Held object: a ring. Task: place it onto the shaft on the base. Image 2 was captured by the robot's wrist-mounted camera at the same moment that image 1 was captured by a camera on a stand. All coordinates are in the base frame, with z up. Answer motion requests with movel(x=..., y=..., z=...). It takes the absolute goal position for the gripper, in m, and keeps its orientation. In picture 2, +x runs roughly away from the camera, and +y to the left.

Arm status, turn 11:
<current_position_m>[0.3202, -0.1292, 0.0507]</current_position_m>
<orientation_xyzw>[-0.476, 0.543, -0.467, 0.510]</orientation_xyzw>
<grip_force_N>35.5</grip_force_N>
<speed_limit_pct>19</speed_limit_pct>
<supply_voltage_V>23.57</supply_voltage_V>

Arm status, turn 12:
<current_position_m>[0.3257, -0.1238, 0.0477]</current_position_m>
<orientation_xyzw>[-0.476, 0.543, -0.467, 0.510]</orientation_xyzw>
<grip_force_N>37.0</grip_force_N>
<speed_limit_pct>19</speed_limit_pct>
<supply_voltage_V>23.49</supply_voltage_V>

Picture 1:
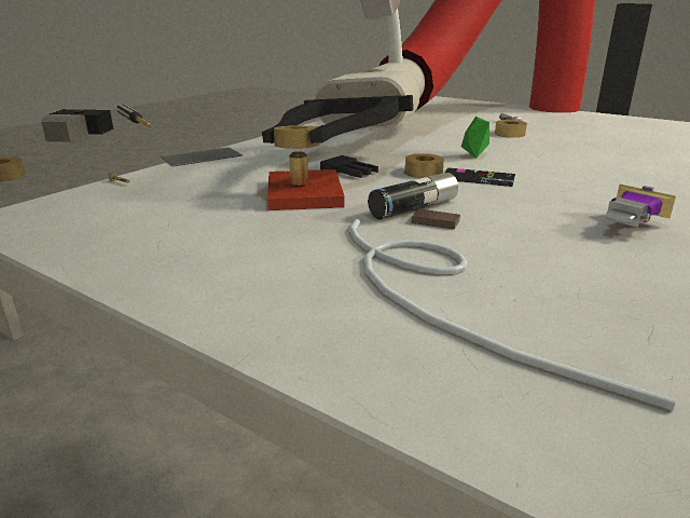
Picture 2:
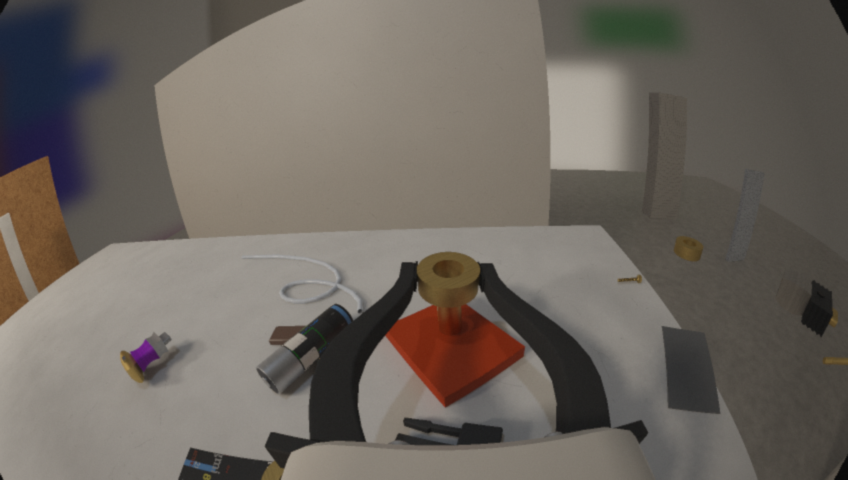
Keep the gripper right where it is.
movel(x=0.3257, y=-0.1238, z=0.0477)

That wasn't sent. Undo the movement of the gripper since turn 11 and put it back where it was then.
movel(x=0.3202, y=-0.1292, z=0.0507)

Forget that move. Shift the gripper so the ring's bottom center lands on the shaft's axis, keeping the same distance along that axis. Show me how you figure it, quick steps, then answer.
Now at [0.3257, -0.1238, 0.0477]
Move by [-0.0006, 0.0003, 0.0000]
x: 0.3257 - 0.0006 = 0.3251
y: -0.1238 + 0.0003 = -0.1235
z: 0.0477 + 0.0000 = 0.0477
Answer: movel(x=0.3251, y=-0.1235, z=0.0477)
